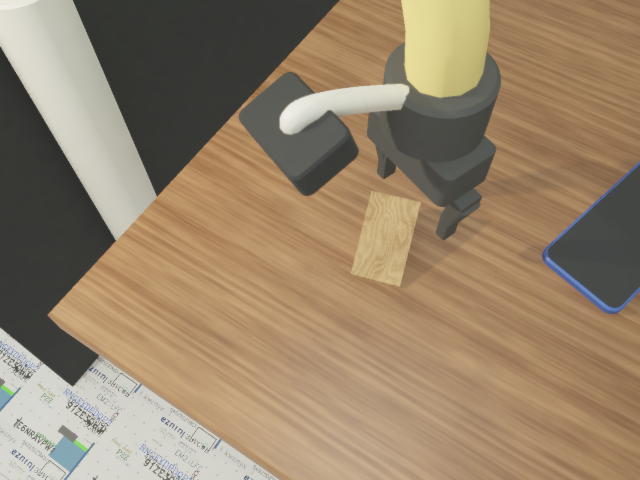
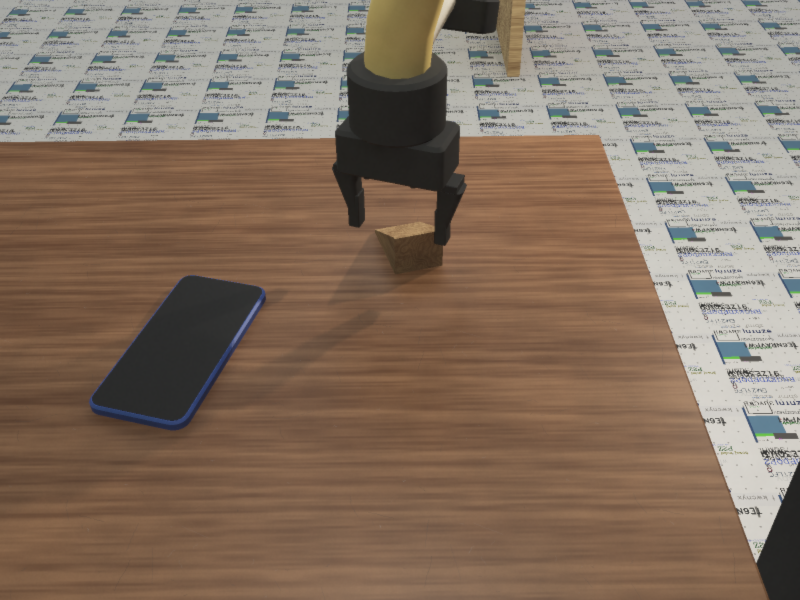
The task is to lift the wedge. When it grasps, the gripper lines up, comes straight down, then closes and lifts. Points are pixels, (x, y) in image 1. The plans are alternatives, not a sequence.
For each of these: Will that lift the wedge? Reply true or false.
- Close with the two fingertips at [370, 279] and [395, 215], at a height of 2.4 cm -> false
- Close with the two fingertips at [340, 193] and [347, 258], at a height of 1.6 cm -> false
